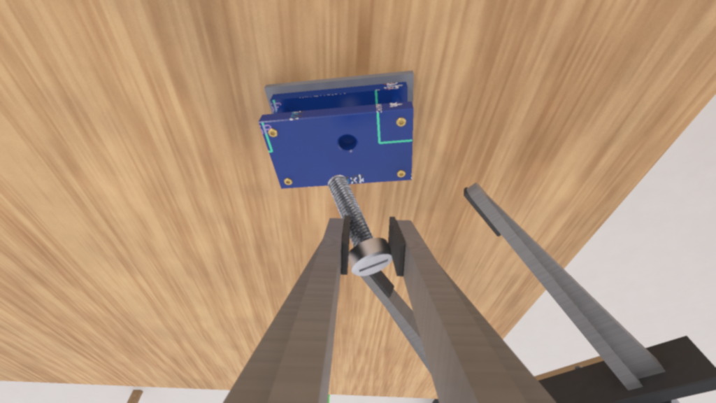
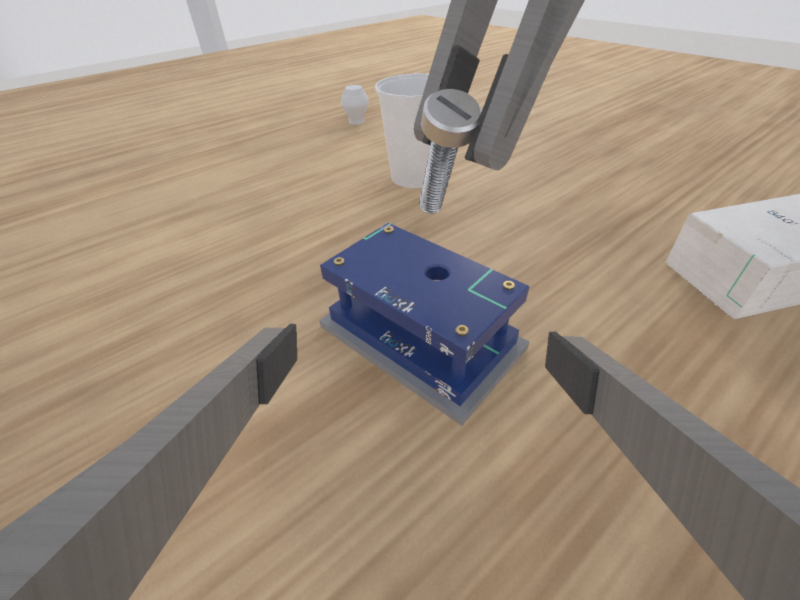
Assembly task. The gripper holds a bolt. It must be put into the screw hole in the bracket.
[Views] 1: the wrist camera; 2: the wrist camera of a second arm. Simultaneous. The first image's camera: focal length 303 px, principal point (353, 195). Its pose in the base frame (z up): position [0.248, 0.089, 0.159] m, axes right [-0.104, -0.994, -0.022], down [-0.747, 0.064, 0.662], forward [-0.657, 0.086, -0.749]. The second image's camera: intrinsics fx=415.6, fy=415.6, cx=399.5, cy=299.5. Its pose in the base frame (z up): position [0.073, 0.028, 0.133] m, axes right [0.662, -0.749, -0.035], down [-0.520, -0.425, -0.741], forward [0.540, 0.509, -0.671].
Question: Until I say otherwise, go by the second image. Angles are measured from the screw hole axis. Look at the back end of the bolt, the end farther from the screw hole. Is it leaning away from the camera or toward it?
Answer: Toward it
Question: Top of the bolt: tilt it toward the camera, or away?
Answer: Away
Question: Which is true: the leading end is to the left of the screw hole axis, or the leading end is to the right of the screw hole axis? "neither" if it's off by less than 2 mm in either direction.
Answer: Left
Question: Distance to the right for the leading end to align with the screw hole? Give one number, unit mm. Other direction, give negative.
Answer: 3.1
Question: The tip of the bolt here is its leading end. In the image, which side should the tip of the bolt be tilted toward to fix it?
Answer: Right
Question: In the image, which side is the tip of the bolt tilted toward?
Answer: Left
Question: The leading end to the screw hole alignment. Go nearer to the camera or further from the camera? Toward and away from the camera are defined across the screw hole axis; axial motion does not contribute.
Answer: Nearer
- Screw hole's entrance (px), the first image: (347, 143)
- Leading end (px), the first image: (336, 181)
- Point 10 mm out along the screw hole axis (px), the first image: (346, 155)
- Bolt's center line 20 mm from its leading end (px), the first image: (353, 220)
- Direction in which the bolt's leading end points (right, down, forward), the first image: [-0.35, -0.74, 0.57]
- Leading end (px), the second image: (430, 204)
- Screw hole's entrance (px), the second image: (437, 272)
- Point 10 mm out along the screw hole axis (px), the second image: (438, 250)
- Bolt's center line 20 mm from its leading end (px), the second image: (440, 162)
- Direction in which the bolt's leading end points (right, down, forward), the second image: [-0.09, 0.42, 0.90]
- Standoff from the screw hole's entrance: 27.6 mm
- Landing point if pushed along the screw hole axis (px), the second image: (429, 269)
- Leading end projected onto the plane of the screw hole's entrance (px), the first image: (340, 145)
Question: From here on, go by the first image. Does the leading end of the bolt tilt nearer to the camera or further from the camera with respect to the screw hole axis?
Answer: Nearer
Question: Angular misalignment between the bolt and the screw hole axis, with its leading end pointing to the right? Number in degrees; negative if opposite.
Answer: -22.4
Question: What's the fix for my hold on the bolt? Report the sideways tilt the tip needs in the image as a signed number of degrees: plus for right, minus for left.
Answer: 22.4°
